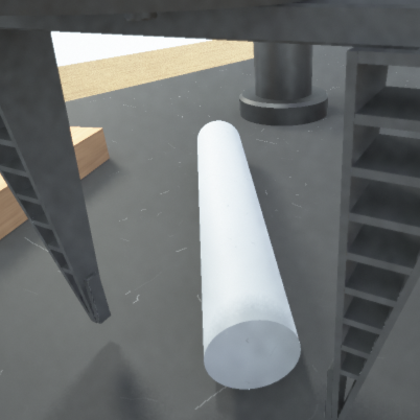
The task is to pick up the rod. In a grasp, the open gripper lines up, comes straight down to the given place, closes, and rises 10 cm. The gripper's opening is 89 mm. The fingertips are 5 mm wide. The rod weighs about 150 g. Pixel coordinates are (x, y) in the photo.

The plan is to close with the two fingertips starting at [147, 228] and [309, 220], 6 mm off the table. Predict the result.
It's held firmly, and lifts cleanly.
